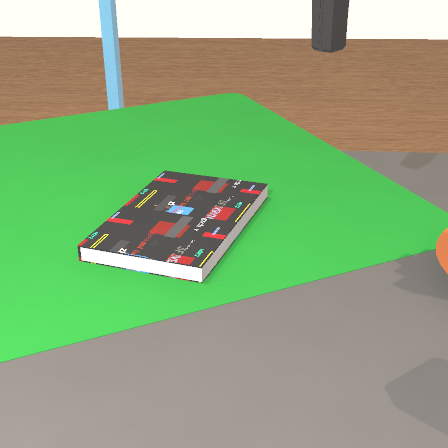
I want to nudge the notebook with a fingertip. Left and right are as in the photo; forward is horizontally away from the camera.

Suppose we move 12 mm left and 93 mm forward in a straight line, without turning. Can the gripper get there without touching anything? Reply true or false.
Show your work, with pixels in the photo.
Path of the gripper's tip: (328, 49) to (292, 18)
Height above the table: 139 mm to 139 mm
Nothing is in the way.
Answer: true
